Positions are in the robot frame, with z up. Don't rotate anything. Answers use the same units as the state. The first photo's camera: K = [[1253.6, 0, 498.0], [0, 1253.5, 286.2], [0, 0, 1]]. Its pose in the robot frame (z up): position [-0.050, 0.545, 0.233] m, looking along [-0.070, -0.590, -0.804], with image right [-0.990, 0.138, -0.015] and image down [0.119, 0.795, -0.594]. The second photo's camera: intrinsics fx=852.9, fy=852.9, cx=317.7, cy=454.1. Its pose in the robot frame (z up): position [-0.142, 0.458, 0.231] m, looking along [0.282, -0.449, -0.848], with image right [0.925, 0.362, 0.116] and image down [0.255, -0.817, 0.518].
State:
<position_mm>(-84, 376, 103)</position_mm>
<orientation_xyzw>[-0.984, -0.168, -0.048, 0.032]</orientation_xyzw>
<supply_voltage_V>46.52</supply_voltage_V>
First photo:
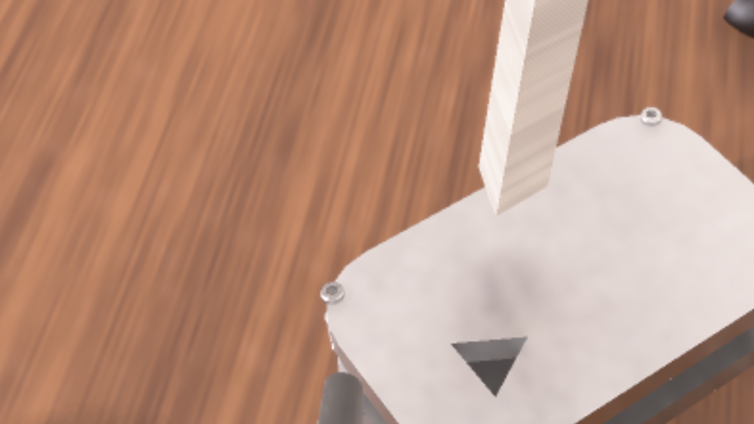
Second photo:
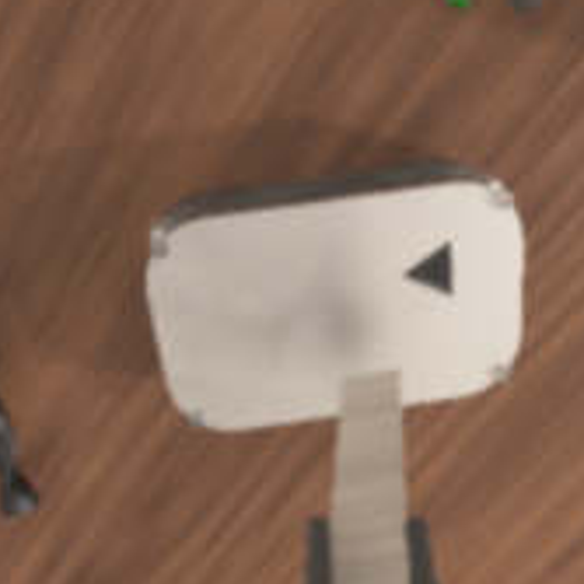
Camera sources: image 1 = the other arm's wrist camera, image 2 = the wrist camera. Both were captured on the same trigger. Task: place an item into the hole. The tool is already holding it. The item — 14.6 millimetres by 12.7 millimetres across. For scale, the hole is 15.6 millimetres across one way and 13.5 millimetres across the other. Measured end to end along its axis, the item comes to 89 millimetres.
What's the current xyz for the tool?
(-84, 376, 103)
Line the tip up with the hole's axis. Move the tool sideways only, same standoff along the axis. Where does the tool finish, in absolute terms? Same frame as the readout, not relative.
(-77, 405, 103)
